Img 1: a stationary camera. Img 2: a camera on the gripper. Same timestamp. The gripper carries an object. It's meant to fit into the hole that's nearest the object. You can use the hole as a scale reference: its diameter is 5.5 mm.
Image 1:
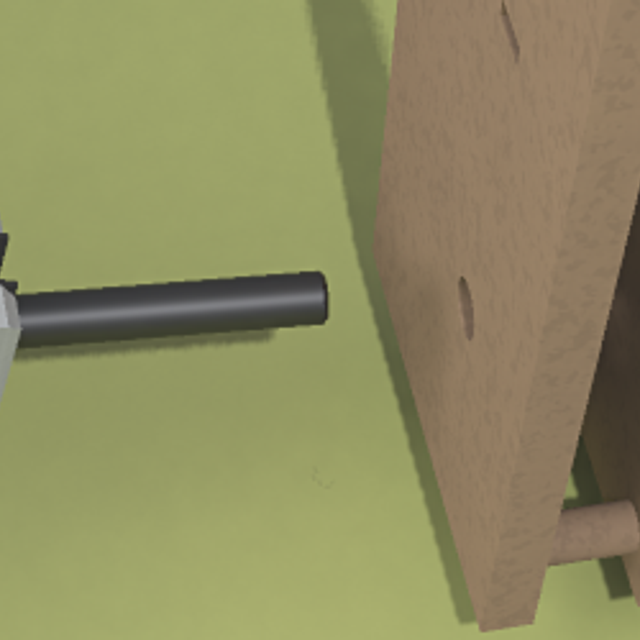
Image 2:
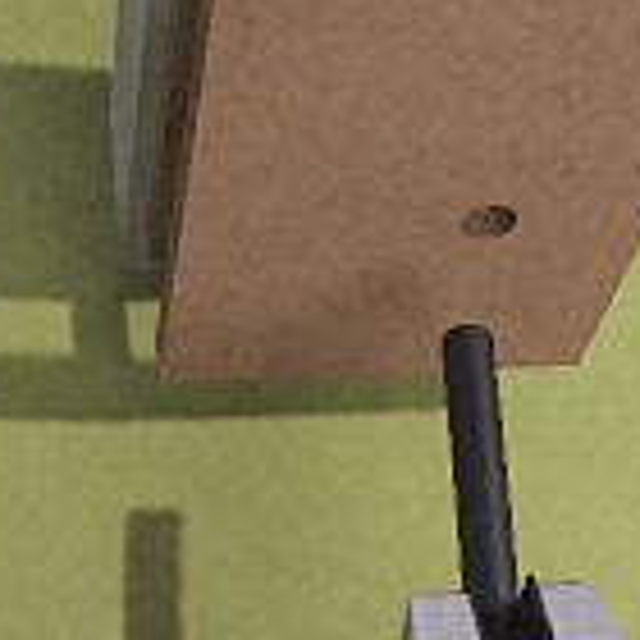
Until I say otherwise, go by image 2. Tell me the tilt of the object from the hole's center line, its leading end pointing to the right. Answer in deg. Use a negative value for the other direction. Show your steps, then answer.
Leading end at (466, 334)
20 mm back along its center line: (486, 540)
If it were straight, that would be at (504, 539)
The difference has a component of 18.0 px to the left
At about 12.07 px/mm, that's 18.0 / 12.07 = 1.5 mm
Its back end leans asin(1.5 / 20) = 4° that way, so its leading end points to the right
Answer: 4
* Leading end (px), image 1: (326, 297)
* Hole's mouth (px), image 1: (465, 308)
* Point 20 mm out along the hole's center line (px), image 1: (236, 341)
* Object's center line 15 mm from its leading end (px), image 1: (152, 311)
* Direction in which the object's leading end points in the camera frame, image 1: [0.99, -0.09, 0.10]
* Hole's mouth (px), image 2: (488, 223)
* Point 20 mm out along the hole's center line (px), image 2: (529, 412)
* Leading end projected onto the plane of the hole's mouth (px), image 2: (445, 230)
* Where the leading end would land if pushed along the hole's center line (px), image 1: (453, 279)

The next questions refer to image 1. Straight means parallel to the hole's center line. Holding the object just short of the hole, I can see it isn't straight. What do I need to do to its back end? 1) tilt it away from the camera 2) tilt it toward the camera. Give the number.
2

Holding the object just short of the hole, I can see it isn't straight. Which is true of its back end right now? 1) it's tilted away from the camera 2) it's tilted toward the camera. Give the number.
1

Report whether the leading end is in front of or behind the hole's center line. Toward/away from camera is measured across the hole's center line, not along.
Behind
